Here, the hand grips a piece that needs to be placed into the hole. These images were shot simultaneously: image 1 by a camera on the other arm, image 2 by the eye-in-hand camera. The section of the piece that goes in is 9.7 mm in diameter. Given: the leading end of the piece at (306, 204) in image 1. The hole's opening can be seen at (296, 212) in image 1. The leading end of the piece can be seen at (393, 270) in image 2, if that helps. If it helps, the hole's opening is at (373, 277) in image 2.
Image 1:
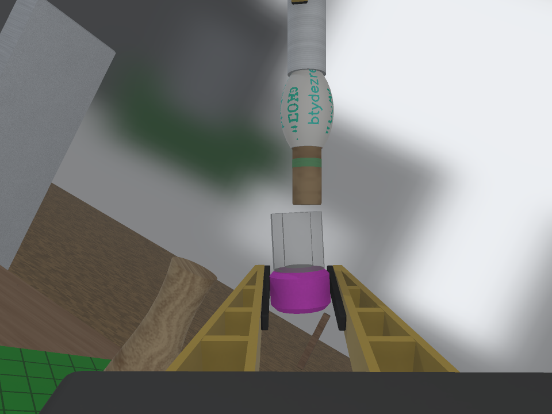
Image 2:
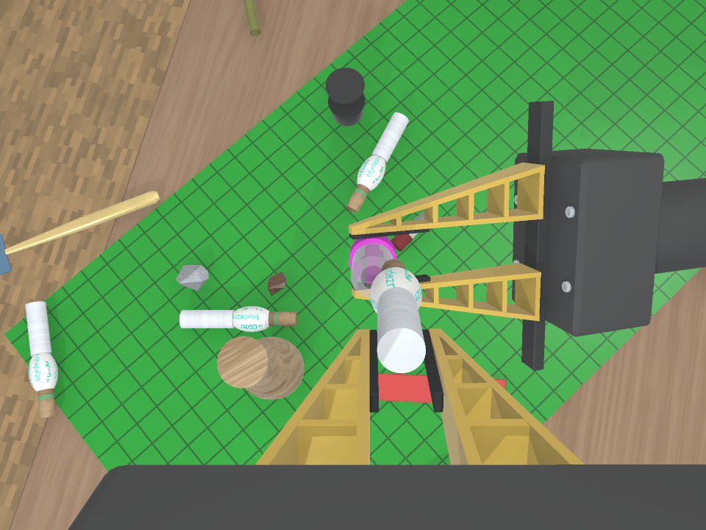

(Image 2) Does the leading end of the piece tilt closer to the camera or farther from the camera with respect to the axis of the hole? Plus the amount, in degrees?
Farther, 3 deg

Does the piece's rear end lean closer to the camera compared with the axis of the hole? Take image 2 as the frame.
Yes

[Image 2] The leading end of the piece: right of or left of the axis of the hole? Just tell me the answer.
Right

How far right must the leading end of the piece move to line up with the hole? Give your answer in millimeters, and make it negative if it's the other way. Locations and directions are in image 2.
-8.3

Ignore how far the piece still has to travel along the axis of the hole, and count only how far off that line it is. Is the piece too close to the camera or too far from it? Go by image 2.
Too close

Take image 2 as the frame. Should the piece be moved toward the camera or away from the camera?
away from the camera
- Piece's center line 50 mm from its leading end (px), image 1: (306, 54)
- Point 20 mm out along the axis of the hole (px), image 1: (293, 155)
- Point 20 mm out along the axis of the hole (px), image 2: (373, 295)
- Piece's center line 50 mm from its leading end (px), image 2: (397, 313)
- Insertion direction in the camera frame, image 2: [0.03, -0.30, 0.95]
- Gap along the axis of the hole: 2.6 mm
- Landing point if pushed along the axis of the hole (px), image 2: (393, 268)
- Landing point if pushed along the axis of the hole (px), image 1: (307, 212)

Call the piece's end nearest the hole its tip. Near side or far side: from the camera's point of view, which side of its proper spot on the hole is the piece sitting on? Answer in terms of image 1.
Near side

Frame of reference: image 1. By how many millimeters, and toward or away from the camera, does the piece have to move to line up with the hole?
8.0 mm away from the camera.
